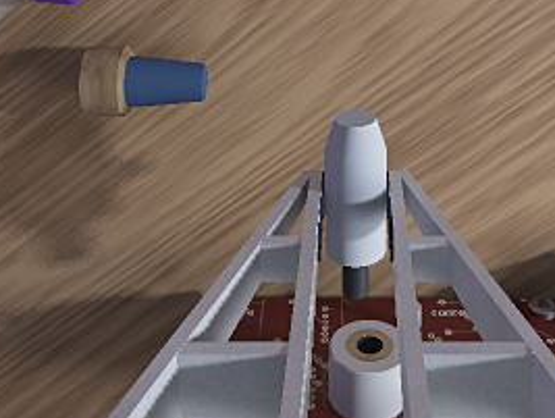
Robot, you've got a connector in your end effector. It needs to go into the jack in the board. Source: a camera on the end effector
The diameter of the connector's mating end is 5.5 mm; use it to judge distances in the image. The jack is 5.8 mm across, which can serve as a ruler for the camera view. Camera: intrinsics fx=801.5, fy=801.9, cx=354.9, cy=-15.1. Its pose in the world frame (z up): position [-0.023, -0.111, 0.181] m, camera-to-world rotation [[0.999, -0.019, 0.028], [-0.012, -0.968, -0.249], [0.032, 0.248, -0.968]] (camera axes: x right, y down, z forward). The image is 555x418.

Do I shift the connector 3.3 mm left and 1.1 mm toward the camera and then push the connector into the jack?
No. That move goes the wrong way. Shift the connector 3.3 mm right and 1.1 mm toward the camera. Then guide it straight in.
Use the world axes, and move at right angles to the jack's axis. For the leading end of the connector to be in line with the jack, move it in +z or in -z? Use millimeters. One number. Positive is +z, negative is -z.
1.3
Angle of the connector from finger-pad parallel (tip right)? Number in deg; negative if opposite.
0
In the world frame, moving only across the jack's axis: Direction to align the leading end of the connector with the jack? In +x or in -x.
+x
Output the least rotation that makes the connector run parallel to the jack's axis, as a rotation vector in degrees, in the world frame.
[-2, 0, -2]
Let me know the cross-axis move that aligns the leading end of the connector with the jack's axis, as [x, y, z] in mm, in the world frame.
[3.3, -0.1, 1.3]
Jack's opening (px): [369, 345]
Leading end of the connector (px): [355, 294]
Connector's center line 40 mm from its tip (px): [355, 119]
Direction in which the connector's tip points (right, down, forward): [0.00, 0.96, 0.27]
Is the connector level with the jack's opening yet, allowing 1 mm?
No
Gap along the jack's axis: 11.4 mm
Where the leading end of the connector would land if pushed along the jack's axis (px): [354, 340]
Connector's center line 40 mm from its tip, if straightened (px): [360, 116]
